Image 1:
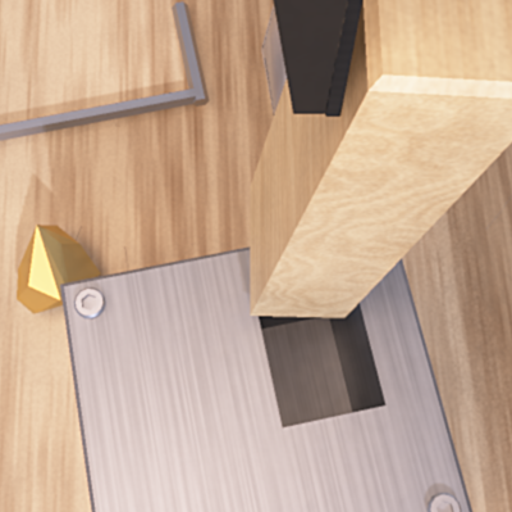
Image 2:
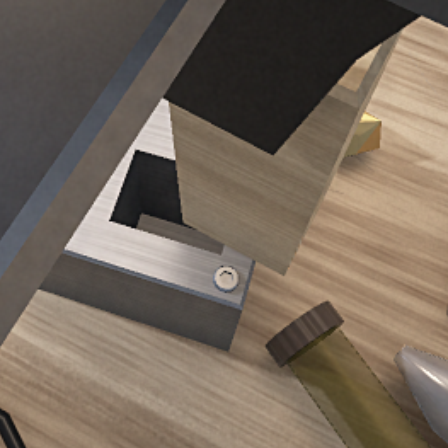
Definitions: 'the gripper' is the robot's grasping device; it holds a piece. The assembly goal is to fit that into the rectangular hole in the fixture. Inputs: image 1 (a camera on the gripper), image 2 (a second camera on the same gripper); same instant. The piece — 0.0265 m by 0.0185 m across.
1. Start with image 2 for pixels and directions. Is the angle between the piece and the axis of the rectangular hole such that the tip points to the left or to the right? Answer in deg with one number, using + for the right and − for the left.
+2
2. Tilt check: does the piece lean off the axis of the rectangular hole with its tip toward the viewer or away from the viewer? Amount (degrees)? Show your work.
If it were straight, the piece would be seen about 21° from end-on
It's seen about 16° from end-on
Its back end leans 21 - 16 = 5° toward the viewer, so its tip points away from the viewer
=> 5° away
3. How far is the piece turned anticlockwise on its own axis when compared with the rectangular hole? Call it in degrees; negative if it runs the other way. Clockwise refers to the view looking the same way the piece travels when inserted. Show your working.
Across its tip, its midline runs from (205, 193) to (296, 240)
Matched to the rectangular hole, that would run from (201, 202) to (300, 230)
So it's rolled about 12° clockwise
=> -12
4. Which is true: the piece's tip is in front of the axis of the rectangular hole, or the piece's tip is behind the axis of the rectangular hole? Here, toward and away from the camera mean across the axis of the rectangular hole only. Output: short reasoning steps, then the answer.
Image 2: tip at (250, 216), rectangular hole at (176, 200)
Image 1: tip at (295, 252), rectangular hole at (317, 343)
Let g be the gap along the axis, d the offset away from image 2's camera, and s the offset to the right in image 2
s ≈ 18.1 mm
In image 2 it looks -3.4 mm out along the axis: 0.37 g + 0.92 d - 0.12 s = -3.4
In image 1 it looks 14.7 mm out along the axis: 0.21 g - 0.69 d + 0.69 s = 14.7
Solving: g = 2.6 mm, d = -2.4 mm
=> in front
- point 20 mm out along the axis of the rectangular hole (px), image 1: (326, 321)
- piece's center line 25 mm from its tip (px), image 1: (318, 212)
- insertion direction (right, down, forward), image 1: [-0.01, 0.37, 0.93]
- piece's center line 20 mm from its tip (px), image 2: (255, 191)
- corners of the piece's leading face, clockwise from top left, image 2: (221, 165), (311, 211), (281, 270), (189, 221)
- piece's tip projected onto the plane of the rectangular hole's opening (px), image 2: (249, 220)
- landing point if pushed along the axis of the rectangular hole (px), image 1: (294, 256)
